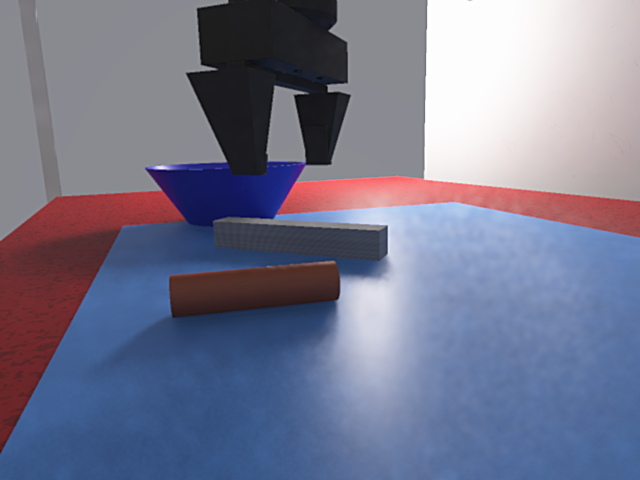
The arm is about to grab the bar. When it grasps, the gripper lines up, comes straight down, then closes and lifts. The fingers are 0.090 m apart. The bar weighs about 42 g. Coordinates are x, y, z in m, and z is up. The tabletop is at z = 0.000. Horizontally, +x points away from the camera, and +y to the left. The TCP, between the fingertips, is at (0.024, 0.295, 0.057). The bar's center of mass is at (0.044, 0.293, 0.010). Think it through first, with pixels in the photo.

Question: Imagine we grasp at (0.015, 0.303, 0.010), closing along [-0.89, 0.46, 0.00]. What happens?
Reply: Open fingertips: (234, 262) and (313, 233)
Their height above the table: 0.010 m
Way in: clear.
The fingers overlap it by 0.010 m from their tips.
Width at the pads: 0.019 m
Once gripped, the pads press on it head-on.
Weight: about 42 g
Center of mass: (296, 236), 0.005 m horizontally from the middle of where it's gripped
The pads can hold that.
Answer: It's held firmly, and lifts cleanly.
